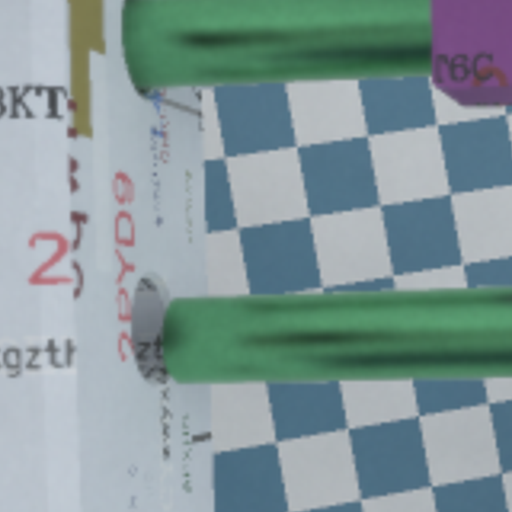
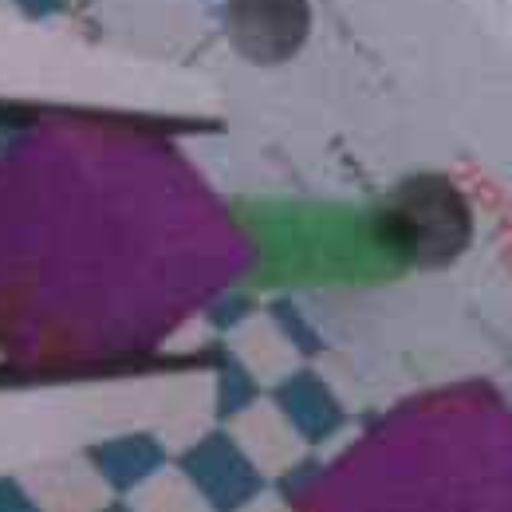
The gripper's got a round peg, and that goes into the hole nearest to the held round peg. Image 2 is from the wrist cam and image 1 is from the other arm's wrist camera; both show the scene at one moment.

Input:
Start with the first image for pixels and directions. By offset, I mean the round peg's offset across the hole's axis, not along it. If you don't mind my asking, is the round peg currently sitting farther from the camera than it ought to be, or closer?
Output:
farther
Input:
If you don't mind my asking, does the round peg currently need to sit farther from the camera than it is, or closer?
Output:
closer
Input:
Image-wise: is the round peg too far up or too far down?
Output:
Too far down
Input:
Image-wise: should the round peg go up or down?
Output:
Up
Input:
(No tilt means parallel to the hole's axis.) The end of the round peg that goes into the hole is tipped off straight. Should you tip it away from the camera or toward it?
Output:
toward
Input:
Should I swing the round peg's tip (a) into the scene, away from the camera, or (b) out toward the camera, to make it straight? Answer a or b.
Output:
b
